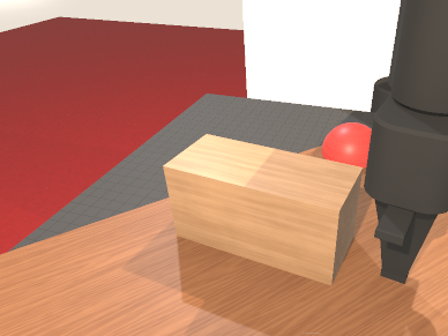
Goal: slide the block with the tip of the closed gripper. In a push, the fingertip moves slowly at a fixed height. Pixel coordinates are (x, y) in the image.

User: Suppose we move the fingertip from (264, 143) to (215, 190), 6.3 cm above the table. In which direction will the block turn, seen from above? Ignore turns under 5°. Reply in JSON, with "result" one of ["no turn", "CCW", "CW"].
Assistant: {"result": "CCW"}
